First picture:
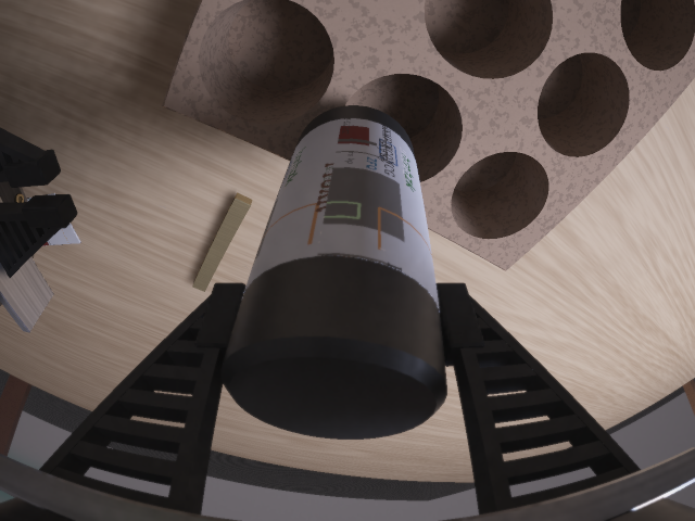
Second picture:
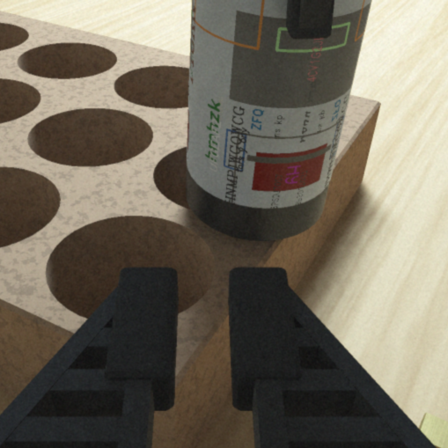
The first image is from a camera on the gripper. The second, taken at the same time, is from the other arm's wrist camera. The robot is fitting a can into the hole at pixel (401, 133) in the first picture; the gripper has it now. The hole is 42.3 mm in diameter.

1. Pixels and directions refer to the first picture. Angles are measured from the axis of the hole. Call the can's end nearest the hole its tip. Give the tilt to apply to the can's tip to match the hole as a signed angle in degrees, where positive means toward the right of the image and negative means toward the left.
-4°
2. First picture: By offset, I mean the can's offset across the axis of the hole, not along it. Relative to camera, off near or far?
Far
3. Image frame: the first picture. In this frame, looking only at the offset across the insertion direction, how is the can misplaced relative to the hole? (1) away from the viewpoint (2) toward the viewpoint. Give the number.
1
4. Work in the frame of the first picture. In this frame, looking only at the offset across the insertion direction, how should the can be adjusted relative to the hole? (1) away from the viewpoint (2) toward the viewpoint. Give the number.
2
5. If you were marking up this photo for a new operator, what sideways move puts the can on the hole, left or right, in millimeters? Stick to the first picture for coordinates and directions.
Right, 16.9 mm
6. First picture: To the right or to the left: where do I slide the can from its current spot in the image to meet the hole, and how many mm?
To the right, 16.9 mm
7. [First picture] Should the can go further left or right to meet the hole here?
right
